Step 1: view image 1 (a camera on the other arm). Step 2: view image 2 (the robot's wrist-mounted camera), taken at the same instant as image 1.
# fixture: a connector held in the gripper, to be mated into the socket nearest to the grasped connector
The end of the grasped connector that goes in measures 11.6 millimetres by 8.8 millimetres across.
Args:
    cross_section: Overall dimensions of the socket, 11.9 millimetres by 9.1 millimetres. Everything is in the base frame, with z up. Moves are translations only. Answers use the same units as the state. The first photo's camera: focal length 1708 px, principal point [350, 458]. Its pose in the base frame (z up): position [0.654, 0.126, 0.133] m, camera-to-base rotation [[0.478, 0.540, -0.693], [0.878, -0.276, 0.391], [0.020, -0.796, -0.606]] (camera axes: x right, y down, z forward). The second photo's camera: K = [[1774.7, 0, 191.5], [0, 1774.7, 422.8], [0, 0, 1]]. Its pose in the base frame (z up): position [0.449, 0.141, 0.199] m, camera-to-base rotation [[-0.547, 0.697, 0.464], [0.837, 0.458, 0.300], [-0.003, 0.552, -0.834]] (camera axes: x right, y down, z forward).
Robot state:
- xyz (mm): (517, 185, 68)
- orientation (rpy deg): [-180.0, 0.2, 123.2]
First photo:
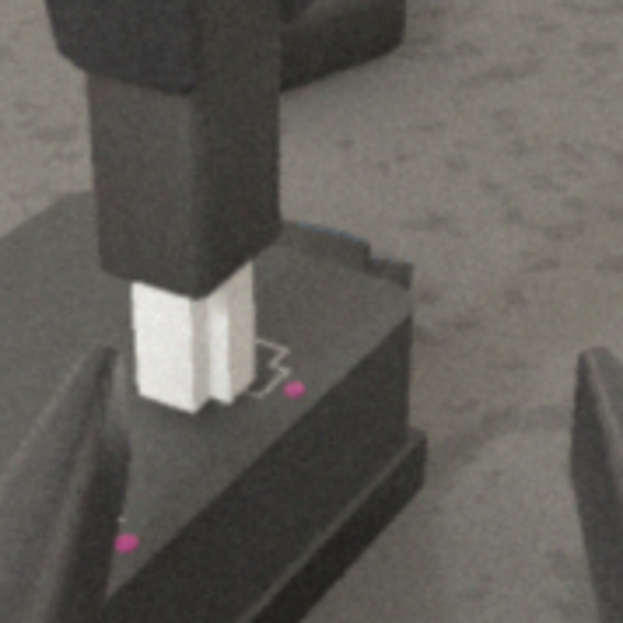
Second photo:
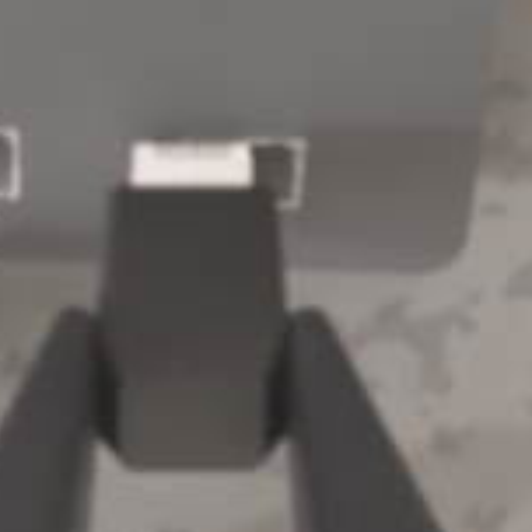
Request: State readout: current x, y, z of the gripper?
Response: (517, 185, 68)
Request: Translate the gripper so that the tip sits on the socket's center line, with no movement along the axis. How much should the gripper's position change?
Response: (-2, 5, 0)
